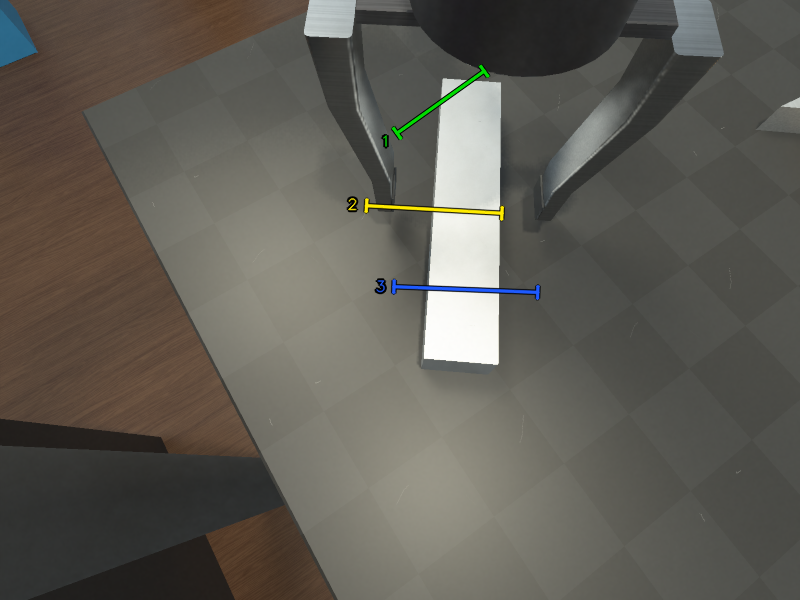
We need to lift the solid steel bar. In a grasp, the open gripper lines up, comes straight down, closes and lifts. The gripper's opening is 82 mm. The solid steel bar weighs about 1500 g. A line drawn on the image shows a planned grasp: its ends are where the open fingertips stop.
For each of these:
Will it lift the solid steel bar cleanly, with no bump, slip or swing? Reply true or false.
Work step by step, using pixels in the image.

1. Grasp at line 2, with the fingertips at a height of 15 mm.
Open fingertips: (366, 205) and (501, 213)
Way in: clear.
The fingers overlap it by 12 mm from their tips.
Width at the pads: 37 mm
Once gripped, the pads press on it head-on.
Weight: about 1500 g
Center of mass: (463, 216), 3 mm horizontally from the middle of where it's gripped
The pads can hold that.
Answer: true
